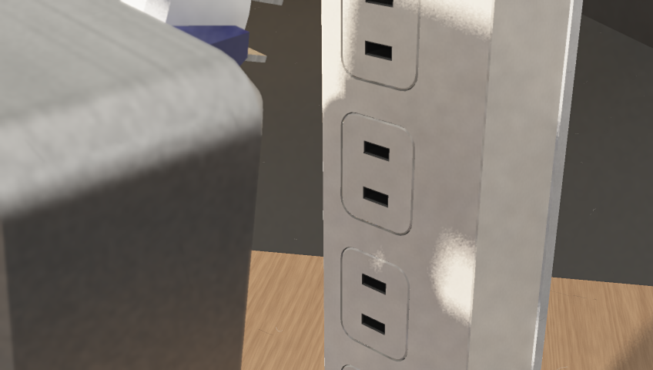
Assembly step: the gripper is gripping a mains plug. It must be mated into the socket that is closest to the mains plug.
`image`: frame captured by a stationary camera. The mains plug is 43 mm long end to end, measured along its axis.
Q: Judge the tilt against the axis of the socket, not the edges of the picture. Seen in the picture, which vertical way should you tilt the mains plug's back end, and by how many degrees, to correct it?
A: Down, 14°

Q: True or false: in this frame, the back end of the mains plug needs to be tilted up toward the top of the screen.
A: False

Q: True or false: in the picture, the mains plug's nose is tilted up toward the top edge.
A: False

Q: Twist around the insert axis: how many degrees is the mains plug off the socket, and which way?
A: 9°, clockwise

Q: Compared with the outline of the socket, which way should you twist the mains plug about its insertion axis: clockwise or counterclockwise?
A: Twist it counterclockwise.

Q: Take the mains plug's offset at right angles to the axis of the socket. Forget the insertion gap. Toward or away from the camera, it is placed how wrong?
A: Too far away from the camera

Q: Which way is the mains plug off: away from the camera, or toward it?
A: away

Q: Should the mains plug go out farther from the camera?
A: No

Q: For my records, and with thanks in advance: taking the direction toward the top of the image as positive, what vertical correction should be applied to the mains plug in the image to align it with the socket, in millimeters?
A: -6 mm

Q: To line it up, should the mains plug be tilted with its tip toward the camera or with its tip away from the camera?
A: Tilt it 10° with its tip toward the camera.
